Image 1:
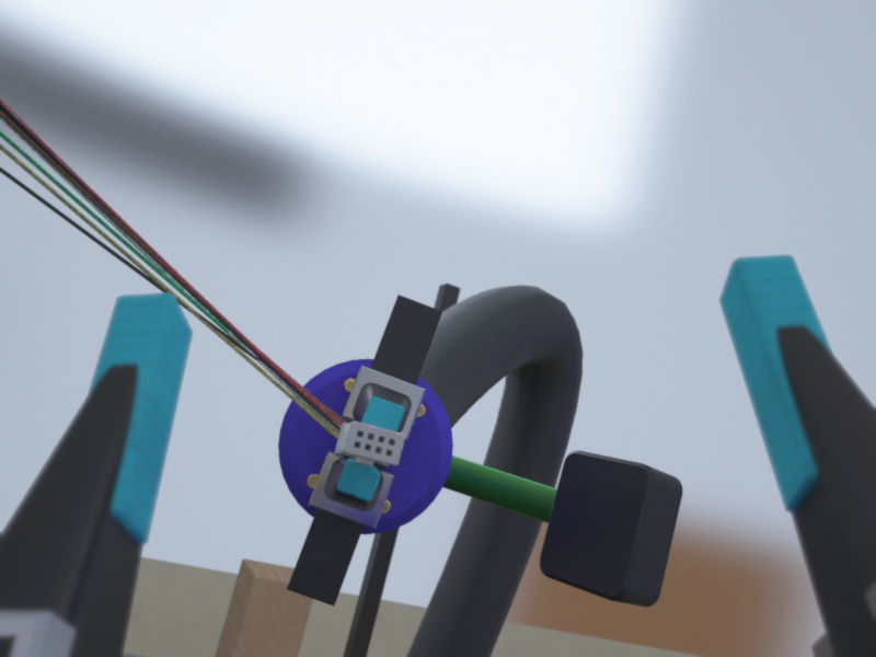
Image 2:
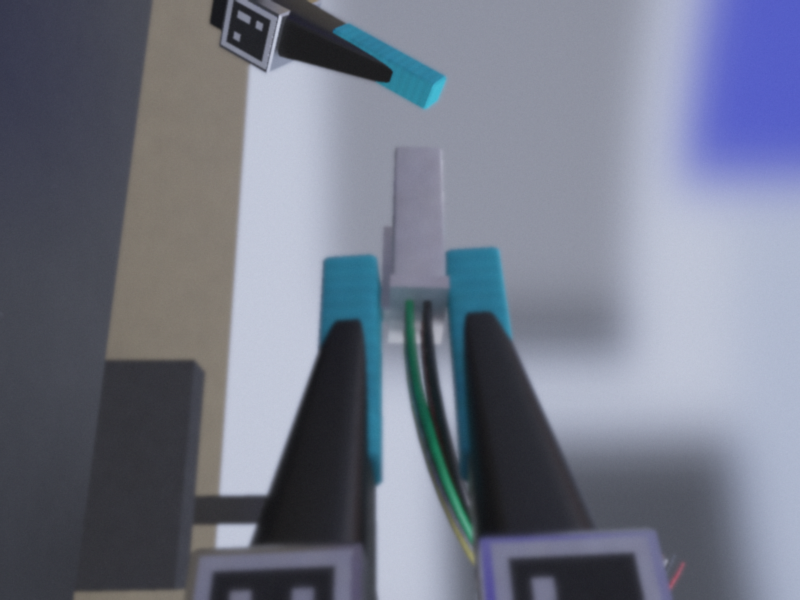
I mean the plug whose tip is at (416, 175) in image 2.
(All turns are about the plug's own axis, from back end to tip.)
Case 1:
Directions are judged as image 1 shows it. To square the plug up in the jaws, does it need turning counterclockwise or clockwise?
clockwise
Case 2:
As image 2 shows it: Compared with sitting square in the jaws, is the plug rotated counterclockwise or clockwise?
clockwise
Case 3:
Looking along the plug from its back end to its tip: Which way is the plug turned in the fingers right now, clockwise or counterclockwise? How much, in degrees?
clockwise, 5.6°
